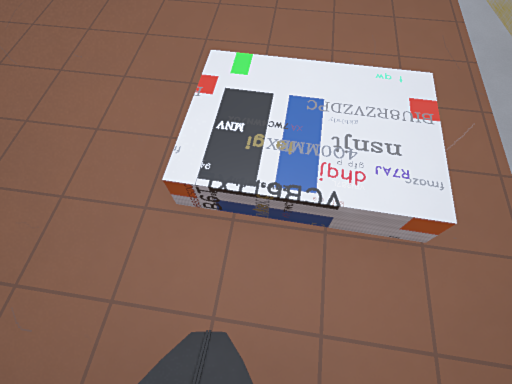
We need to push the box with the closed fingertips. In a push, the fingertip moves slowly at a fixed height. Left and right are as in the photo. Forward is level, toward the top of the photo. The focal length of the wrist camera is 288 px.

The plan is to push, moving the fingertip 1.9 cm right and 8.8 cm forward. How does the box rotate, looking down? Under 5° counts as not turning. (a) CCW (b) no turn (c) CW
c

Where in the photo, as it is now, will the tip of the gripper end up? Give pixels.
(261, 136)

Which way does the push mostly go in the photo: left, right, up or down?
up

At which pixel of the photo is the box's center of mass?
(307, 136)

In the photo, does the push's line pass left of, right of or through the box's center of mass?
Left of it
